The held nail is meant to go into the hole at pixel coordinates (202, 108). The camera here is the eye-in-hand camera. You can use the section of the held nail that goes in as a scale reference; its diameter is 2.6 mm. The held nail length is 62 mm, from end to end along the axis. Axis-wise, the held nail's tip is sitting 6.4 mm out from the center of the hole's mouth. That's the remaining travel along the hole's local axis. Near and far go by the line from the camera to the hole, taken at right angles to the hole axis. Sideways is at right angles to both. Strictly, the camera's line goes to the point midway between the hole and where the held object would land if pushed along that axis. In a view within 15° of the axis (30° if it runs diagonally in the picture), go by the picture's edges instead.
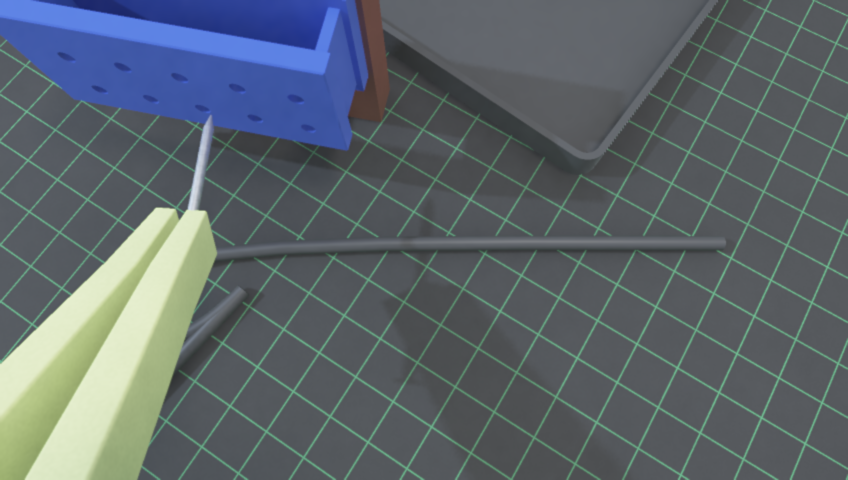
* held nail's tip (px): [211, 115]
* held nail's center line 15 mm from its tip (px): [201, 166]
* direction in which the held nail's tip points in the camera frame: [0.08, -0.96, 0.26]
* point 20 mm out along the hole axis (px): [180, 170]
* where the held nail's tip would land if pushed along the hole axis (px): [218, 94]
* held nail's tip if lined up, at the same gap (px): [195, 128]
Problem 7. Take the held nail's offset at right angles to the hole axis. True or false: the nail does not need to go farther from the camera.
False
